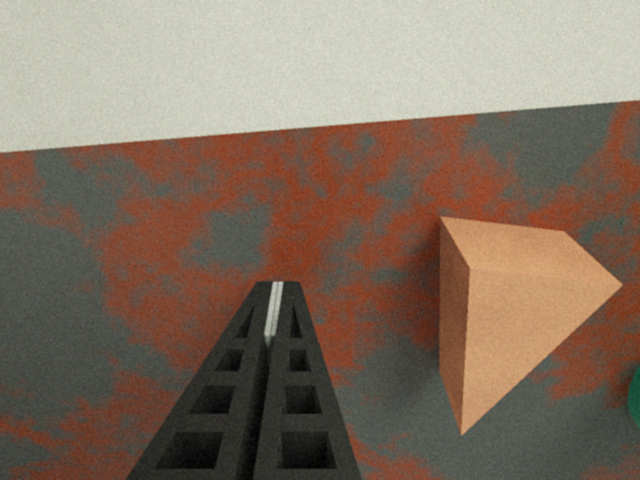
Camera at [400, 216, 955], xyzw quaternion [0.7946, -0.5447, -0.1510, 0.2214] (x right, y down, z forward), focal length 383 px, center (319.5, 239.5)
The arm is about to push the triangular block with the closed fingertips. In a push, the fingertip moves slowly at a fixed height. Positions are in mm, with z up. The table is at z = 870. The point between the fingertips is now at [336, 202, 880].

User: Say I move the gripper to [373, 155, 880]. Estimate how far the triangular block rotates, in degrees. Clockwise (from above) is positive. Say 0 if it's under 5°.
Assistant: 49

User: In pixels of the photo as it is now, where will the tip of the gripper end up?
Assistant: [523, 248]

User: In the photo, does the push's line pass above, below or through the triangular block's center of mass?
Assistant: Above it
